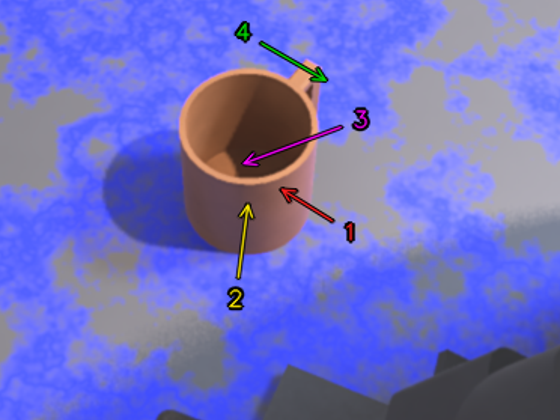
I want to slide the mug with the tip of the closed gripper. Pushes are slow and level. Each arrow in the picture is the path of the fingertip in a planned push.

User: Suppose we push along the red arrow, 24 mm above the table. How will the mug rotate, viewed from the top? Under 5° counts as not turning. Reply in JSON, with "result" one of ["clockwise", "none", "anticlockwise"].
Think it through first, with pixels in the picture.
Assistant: The push goes from (332, 220) to (282, 189).
In the picture, it goes mostly left.
The center of mass is at (254, 162). Projected to the push's height, it's at (253, 172).
The push's line passes through the center of mass.
Pushing left, through the center of mass, slides it with almost no turn.
Answer: {"result": "none"}
